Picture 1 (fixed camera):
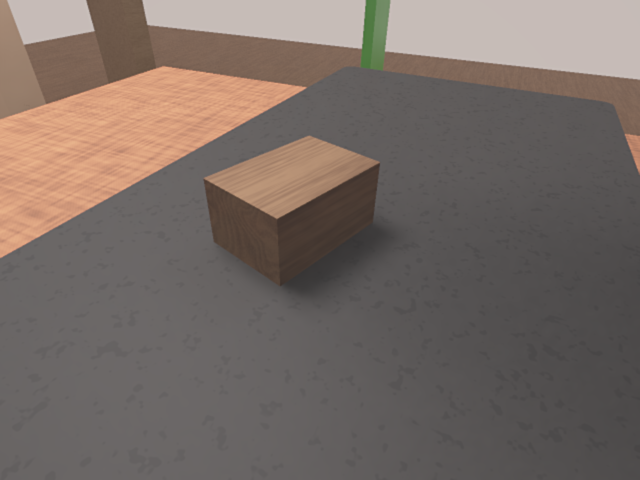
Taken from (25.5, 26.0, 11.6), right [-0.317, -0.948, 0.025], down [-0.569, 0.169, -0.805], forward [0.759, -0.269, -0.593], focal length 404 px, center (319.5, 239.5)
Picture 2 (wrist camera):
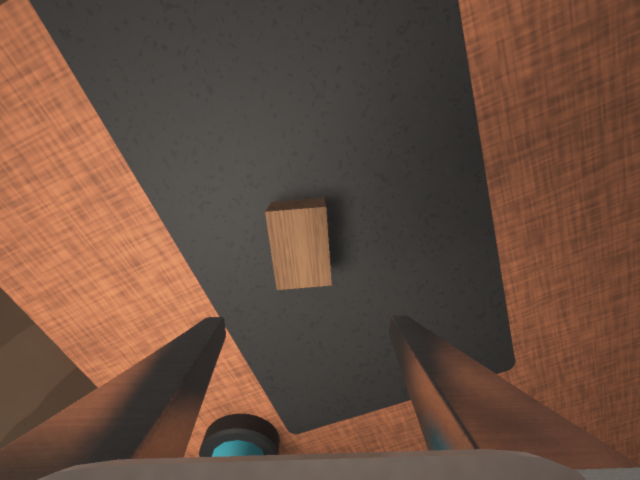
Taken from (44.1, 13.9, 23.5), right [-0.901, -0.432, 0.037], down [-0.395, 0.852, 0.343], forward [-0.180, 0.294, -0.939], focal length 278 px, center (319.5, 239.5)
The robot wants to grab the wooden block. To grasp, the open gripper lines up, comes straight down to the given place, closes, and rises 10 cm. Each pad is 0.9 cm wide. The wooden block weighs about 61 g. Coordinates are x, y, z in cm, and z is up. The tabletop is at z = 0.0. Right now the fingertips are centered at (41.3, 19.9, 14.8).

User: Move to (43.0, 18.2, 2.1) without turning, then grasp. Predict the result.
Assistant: It slips out as the fingers close.

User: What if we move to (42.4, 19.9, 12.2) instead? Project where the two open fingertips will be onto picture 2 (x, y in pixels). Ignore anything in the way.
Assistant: (219, 282) and (355, 282)

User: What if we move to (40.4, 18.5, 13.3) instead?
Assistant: (267, 286) and (415, 285)
